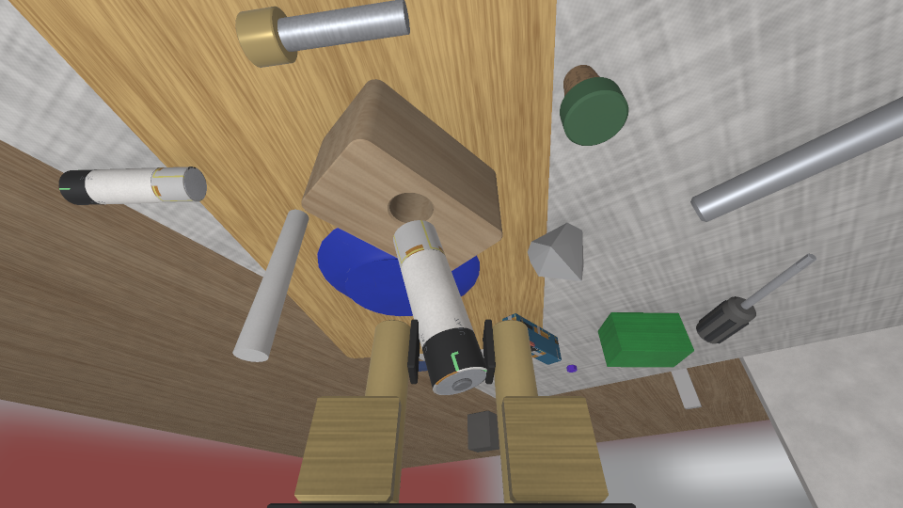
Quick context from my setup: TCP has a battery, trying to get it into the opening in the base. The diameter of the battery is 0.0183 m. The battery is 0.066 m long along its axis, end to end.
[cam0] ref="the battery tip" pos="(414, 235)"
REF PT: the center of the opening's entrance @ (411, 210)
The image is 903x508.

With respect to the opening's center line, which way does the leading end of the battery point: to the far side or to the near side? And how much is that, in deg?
Far side, 4°

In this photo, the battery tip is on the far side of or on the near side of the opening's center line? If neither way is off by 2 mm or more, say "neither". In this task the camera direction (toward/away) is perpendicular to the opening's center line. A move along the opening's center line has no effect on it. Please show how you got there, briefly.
Leading end at (414, 235), opening at (411, 210)
Gap along the axis ≈ 13.9 mm
Pushed straight in, it lands at (416, 212)
Its miss has a component of 1.1 px to the far side
Scale that way ≈ 1.6 px/mm
Offset = 1.1 / 1.6 = 0.7 mm
So: neither

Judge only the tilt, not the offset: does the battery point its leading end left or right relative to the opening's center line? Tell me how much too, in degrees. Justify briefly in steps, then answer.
Leading end at (414, 235)
50 mm back along its center line: (448, 340)
If it were straight, that would be at (405, 348)
The difference has a component of 41.2 px right
At about 2.98 px/mm, that's 41.2 / 2.98 = 13.8 mm
Its rear end leans asin(13.8 / 50) = 16° that way, so its leading end points left
So: Left, 16°

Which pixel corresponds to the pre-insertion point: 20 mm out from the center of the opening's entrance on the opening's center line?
(408, 245)

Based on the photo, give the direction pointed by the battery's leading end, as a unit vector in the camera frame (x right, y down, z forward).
[-0.28, -0.73, 0.62]

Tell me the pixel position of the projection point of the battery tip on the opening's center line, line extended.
(409, 234)

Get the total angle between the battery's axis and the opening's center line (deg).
17°

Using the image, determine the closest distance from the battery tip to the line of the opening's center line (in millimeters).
2.4 mm
